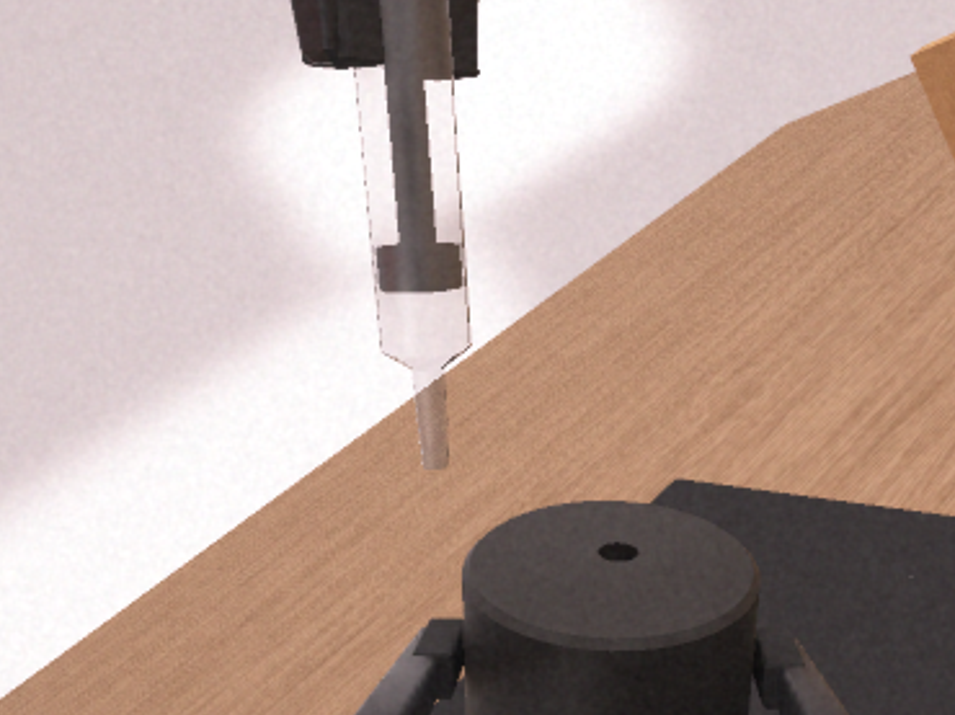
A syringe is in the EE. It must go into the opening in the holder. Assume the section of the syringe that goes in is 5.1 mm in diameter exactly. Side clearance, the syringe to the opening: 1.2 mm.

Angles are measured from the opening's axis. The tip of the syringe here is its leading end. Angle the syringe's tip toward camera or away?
away

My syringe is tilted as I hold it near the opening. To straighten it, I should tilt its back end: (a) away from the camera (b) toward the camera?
b

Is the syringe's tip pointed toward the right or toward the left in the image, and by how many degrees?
Toward the right, 3°

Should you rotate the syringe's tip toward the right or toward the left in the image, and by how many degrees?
Toward the left, 3°

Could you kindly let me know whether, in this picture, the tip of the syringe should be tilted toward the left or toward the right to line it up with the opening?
The tip should be tilted toward the left.

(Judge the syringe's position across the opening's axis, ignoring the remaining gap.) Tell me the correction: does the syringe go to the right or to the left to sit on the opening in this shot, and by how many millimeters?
To the right, 30.2 millimeters

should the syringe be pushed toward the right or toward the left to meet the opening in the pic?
toward the right

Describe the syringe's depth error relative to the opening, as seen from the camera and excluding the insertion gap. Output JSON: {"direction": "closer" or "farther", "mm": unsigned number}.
{"direction": "closer", "mm": 12.1}

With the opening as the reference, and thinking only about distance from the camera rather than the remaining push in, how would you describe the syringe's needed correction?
Further from the camera
